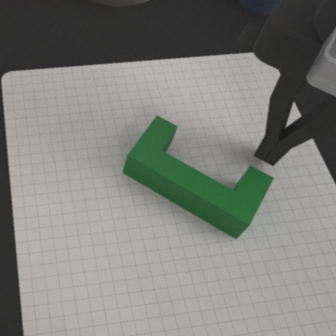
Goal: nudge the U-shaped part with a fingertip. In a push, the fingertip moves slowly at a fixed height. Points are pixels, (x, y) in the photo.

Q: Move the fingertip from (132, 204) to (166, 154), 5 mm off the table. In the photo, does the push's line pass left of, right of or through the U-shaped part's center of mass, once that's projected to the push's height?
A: Left of it

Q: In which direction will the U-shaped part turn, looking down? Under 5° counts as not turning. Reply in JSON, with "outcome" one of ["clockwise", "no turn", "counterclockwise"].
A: {"outcome": "clockwise"}
